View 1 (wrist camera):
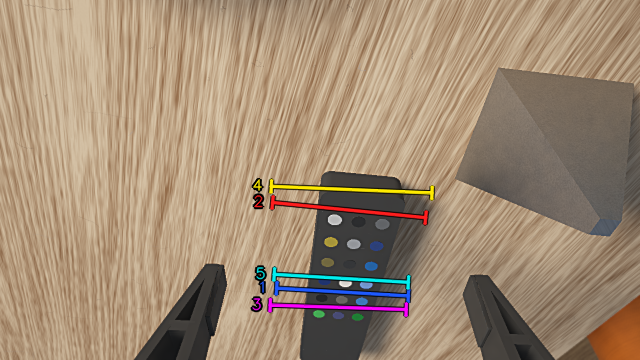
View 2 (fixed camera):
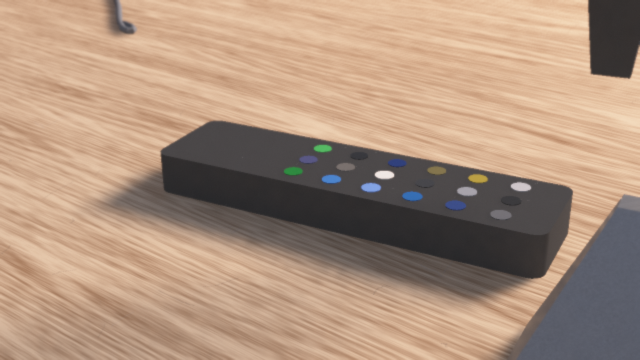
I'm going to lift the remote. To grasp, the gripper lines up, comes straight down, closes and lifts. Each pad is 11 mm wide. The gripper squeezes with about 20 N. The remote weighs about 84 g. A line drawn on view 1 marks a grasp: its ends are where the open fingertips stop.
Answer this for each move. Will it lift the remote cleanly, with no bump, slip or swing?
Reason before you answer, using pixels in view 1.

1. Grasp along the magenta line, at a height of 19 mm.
Open fingertips: (270, 305) and (406, 309)
Way in: clear.
Between the pads: nothing. They close 2 mm short of it.
Answer: No
